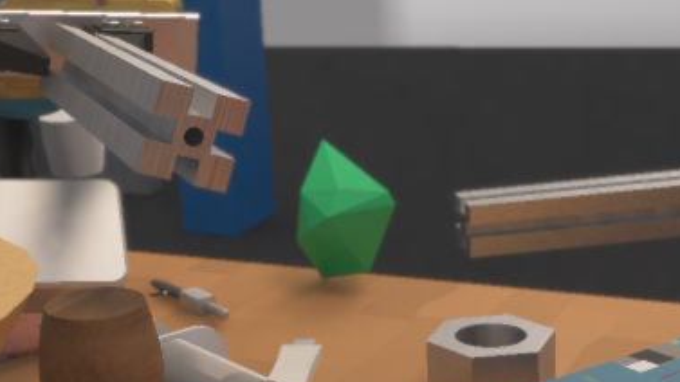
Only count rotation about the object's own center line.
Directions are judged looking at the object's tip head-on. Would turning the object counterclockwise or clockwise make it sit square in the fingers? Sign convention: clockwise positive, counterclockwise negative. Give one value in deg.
-13

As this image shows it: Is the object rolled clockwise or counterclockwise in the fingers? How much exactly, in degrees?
13° clockwise

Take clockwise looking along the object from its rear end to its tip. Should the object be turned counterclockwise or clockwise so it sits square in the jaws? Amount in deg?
13° clockwise

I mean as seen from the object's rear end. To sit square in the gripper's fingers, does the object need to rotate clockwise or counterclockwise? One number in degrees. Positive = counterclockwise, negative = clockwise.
-13
